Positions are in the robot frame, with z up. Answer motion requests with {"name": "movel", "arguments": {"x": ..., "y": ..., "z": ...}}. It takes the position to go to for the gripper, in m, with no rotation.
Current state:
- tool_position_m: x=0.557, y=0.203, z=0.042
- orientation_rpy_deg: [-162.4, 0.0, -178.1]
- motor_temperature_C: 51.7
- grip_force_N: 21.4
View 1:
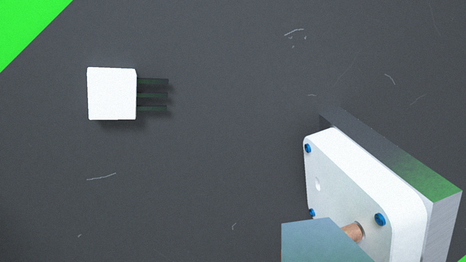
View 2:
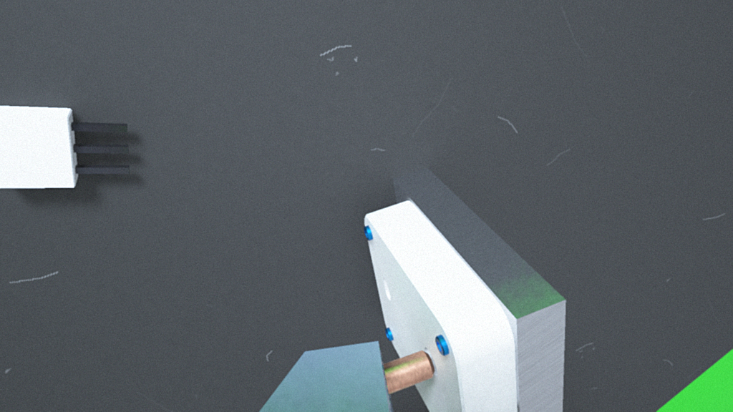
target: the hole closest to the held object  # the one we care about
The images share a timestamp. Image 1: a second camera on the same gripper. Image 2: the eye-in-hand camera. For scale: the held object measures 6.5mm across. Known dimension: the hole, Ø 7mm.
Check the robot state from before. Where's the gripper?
x=0.557, y=0.203, z=0.042
